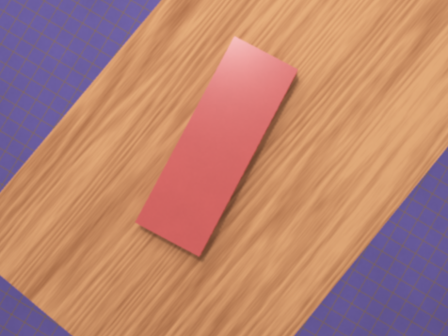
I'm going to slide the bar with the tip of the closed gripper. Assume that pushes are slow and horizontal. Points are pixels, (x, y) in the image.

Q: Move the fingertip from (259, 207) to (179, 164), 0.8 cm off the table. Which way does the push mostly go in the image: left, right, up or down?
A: left

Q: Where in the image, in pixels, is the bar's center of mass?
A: (217, 146)

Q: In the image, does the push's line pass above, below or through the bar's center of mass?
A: Below it

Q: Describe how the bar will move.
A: It slides, and turns clockwise by about 35° (seen from above).
